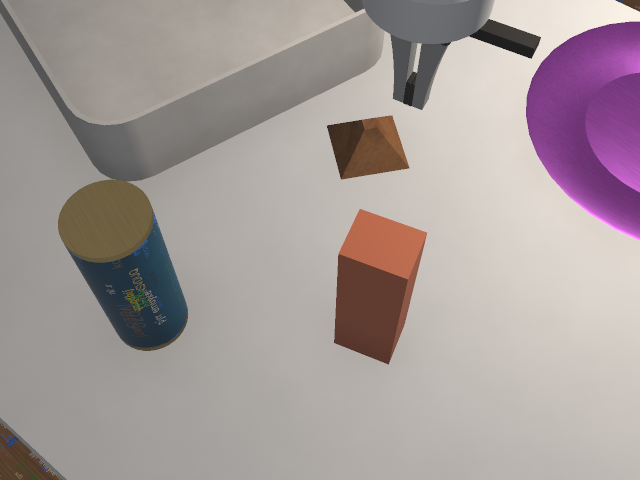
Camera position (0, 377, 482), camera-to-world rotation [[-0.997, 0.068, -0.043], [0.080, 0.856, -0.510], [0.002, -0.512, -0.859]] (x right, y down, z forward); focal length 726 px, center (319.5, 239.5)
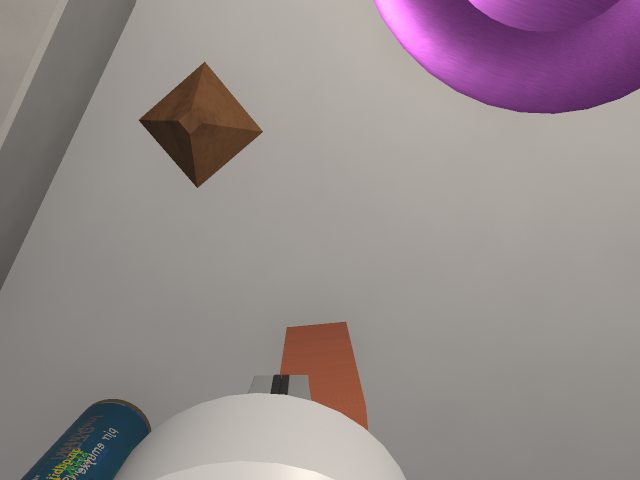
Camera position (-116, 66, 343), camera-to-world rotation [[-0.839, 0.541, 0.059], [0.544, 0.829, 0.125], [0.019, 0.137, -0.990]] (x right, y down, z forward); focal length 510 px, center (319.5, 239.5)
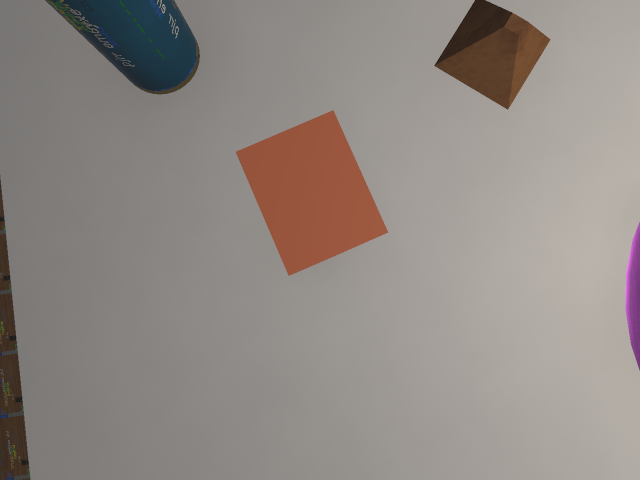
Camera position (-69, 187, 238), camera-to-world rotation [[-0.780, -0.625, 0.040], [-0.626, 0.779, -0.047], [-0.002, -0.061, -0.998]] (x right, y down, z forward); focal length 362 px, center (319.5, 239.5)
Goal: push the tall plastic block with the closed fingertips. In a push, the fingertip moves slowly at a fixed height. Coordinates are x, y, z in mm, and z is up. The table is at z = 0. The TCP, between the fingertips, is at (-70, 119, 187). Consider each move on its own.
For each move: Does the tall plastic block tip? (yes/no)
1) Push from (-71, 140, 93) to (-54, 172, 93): yes
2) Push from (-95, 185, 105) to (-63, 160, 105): yes
